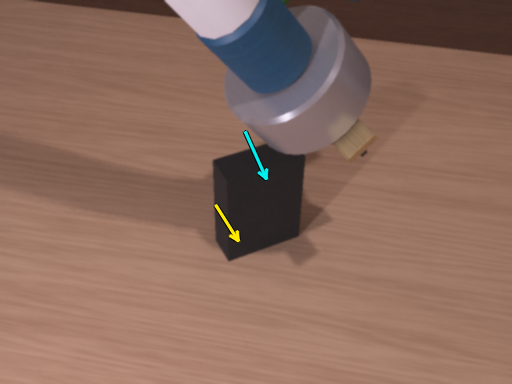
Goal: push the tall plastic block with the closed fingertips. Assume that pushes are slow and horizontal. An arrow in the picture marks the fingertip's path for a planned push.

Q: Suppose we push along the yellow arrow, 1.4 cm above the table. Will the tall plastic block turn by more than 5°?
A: Yes
